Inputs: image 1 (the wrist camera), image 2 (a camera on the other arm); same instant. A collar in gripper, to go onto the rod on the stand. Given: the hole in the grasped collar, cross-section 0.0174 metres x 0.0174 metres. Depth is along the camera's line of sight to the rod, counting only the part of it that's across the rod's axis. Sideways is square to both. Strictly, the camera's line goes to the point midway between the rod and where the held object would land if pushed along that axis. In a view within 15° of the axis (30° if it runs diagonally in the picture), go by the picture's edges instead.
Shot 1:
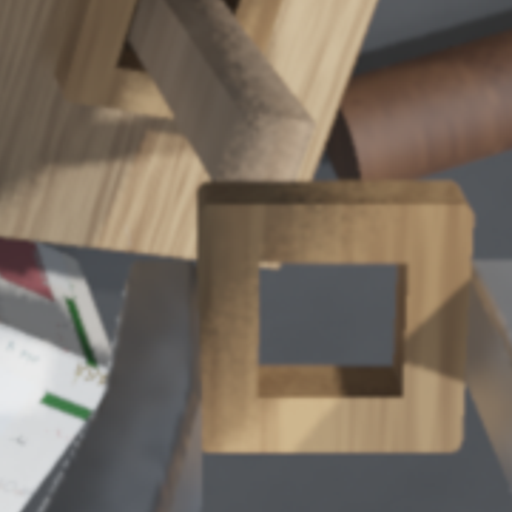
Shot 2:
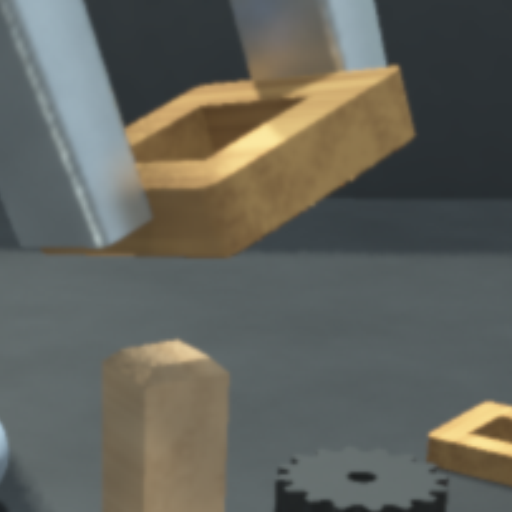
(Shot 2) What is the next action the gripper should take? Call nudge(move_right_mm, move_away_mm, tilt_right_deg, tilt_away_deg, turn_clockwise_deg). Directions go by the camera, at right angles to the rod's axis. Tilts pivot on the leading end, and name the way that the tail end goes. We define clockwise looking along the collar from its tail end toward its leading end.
nudge(-6.4, 5.5, 17, 5, 16)
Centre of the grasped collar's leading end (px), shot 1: (324, 300)
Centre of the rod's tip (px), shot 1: (269, 161)
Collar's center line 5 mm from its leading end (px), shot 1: (329, 319)
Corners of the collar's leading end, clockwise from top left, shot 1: (196, 179), (460, 179), (448, 417), (195, 417)
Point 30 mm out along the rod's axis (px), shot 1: (354, 287)
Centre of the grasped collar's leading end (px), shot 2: (222, 197)
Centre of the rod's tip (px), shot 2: (165, 353)
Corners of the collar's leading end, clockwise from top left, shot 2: (36, 255), (216, 146), (421, 135), (230, 260)
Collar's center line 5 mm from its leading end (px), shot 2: (210, 156)
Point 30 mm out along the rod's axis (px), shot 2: (169, 106)
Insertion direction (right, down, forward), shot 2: [0.03, 0.91, 0.40]
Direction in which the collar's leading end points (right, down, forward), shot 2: [0.34, 0.84, 0.41]
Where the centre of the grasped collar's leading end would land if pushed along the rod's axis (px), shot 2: (217, 367)
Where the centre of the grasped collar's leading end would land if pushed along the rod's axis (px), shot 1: (270, 214)
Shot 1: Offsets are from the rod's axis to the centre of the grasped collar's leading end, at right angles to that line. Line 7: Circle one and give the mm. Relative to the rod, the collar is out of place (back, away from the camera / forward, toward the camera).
Back, away from the camera, 7.5 mm
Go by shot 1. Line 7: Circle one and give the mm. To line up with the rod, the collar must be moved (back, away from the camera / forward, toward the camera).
Forward, toward the camera, 7.5 mm
